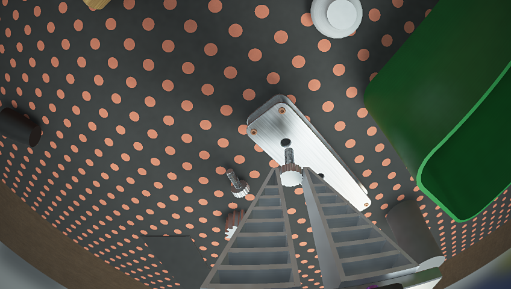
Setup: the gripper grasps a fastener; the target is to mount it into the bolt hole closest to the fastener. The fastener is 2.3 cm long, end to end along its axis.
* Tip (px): [288, 150]
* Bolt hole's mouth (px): [285, 142]
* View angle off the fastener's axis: 44°
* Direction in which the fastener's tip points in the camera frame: [0.05, -0.67, 0.74]
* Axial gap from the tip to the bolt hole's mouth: 10 mm
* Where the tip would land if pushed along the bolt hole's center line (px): [287, 141]
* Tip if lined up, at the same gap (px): [287, 152]

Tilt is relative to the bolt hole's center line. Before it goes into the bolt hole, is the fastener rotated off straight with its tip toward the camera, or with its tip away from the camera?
It's rotated with its tip toward the camera.

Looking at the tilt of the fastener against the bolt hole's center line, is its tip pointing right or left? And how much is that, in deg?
Right, 4°
